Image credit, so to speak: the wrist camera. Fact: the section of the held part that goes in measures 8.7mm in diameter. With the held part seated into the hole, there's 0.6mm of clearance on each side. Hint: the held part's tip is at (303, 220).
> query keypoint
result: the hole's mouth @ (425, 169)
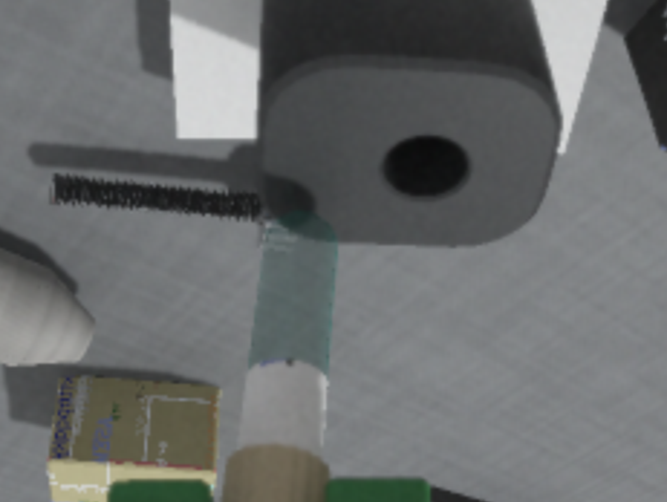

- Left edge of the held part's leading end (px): (287, 220)
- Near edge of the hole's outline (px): (425, 138)
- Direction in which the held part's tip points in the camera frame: [0.07, -0.90, 0.42]
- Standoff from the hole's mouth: 1.6 mm
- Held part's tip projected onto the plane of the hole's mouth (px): (303, 211)
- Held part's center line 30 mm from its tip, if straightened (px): (304, 428)

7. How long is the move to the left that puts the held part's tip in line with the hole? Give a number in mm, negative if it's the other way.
-14.6

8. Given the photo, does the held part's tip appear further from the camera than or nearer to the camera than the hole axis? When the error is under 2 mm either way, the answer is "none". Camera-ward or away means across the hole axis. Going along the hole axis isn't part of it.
Further

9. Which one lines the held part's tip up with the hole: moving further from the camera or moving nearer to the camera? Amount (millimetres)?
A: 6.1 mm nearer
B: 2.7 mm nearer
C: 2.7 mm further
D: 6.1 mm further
A

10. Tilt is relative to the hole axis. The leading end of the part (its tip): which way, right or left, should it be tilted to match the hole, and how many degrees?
Left, 5°

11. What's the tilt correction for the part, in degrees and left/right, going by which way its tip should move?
5° left

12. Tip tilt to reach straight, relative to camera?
3° away from the camera.
